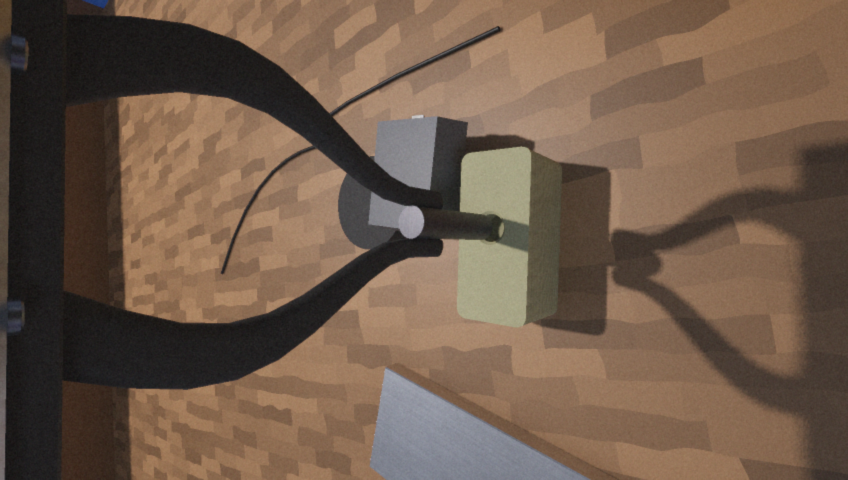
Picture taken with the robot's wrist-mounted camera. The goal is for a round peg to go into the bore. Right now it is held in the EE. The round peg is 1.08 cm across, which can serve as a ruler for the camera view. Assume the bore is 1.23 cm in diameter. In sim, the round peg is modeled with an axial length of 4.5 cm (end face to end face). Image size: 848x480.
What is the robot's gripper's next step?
It's lined up and straight, so slide it straight in.
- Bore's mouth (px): (489, 227)
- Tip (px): (480, 227)
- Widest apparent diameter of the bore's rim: 28 px
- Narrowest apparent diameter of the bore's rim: 25 px
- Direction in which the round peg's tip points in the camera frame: [0.62, 0.01, 0.79]

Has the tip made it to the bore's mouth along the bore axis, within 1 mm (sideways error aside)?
No
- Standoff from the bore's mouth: 7.6 mm
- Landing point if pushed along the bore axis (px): (489, 227)
